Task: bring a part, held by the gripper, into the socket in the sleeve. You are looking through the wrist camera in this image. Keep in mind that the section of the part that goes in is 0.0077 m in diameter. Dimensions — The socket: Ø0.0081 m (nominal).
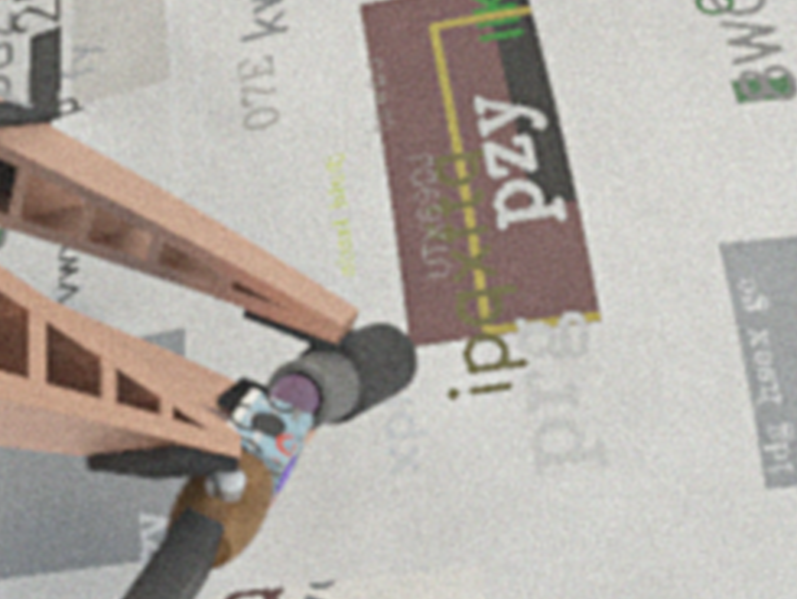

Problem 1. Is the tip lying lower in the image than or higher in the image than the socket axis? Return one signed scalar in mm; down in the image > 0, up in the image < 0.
0

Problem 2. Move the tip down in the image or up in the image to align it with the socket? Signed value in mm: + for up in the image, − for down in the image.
0

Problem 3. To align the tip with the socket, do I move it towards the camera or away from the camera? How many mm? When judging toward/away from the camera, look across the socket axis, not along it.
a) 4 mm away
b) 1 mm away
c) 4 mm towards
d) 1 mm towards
b

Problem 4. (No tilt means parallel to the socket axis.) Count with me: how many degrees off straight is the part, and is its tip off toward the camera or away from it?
6 degrees, toward the camera.

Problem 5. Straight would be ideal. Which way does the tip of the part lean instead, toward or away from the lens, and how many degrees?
Toward the lens, 6°

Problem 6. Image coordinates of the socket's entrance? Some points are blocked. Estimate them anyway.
(298, 397)

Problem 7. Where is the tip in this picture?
(297, 394)

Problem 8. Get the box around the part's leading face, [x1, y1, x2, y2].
[276, 374, 319, 414]

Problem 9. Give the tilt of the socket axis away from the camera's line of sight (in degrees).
27

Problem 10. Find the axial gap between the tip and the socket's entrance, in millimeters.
2

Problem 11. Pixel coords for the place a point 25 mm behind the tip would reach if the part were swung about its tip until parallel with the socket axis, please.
(226, 426)

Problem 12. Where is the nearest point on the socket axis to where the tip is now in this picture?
(293, 399)

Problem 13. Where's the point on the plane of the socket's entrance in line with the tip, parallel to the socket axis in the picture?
(303, 391)
